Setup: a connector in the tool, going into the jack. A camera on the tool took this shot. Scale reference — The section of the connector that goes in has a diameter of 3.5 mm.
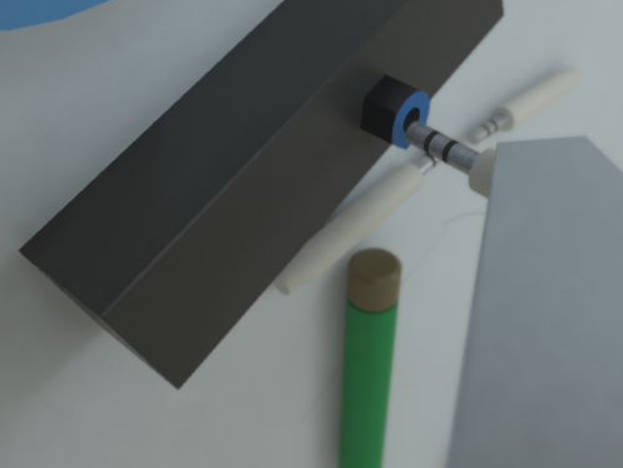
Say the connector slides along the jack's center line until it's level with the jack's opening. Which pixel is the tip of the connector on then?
(401, 126)
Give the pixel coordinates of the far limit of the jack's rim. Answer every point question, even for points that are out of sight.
(417, 122)
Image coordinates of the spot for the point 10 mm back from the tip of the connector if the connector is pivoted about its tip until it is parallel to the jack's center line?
(468, 158)
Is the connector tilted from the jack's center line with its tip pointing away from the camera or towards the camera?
Away
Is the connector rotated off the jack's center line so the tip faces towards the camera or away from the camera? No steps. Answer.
Away
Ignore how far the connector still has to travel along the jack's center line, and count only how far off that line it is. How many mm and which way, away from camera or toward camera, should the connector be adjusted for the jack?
1.8 mm away from the camera.
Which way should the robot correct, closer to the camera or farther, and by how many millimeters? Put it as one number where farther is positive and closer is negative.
+1.8 mm
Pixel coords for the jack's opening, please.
(411, 119)
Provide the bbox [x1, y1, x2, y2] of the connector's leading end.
[405, 123, 417, 138]
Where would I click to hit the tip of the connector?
(411, 131)
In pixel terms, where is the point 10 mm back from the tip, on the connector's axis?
(462, 158)
